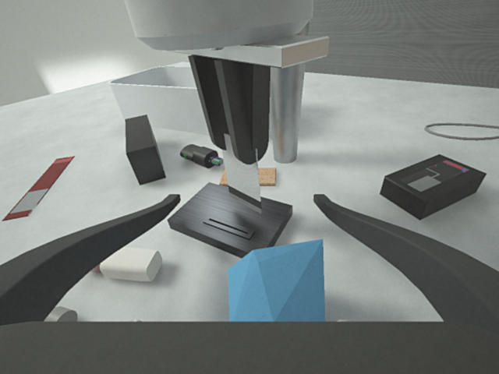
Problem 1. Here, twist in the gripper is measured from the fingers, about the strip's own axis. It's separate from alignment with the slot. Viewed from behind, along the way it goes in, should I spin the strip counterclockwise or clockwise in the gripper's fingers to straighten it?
clockwise
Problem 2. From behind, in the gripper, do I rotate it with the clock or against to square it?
with
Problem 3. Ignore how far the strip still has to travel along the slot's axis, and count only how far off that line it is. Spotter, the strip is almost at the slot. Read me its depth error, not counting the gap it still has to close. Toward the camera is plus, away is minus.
-11 mm
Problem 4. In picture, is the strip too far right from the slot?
Yes
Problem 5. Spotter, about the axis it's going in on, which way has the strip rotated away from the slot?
Clockwise
